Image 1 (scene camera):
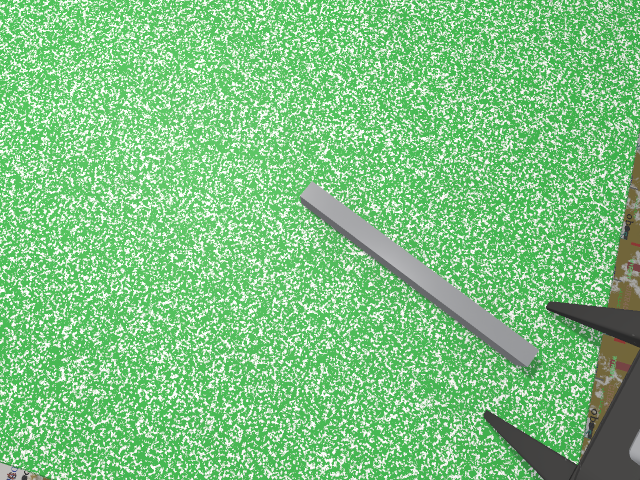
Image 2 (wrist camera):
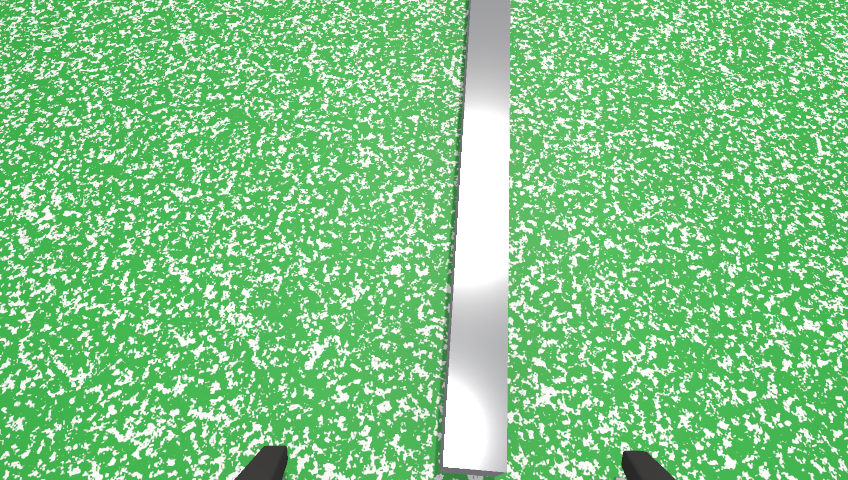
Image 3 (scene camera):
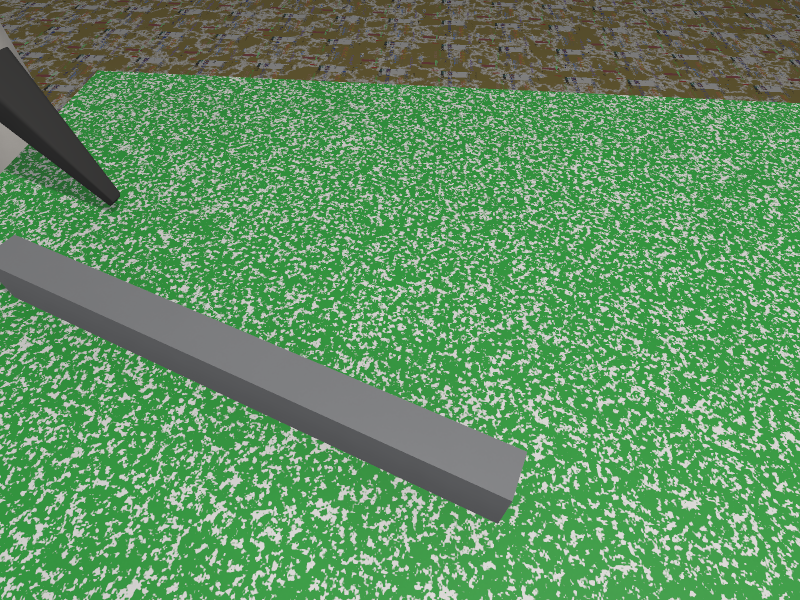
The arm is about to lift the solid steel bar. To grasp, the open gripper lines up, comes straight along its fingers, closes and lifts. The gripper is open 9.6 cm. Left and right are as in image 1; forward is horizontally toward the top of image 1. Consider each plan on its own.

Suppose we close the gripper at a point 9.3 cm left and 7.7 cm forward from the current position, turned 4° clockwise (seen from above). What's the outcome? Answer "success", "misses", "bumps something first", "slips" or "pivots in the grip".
success

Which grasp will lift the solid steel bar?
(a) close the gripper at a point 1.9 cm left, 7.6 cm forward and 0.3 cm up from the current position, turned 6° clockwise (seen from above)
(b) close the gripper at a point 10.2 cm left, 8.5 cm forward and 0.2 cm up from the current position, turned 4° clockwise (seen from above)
(b)

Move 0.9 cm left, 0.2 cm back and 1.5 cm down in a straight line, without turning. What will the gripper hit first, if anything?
The table
